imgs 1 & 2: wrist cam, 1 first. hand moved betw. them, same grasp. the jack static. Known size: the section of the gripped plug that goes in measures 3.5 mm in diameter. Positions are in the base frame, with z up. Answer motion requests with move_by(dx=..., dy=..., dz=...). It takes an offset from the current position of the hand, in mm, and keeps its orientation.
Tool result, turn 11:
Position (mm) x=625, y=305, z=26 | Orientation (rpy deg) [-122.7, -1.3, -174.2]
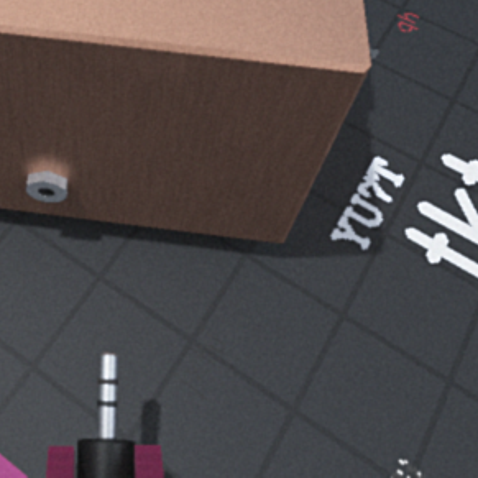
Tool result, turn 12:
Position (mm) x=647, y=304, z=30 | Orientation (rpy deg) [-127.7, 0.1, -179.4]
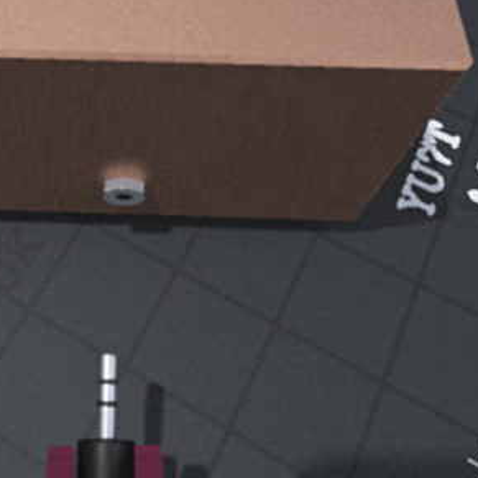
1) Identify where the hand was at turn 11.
x=625, y=305, z=26

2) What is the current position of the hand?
x=647, y=304, z=30
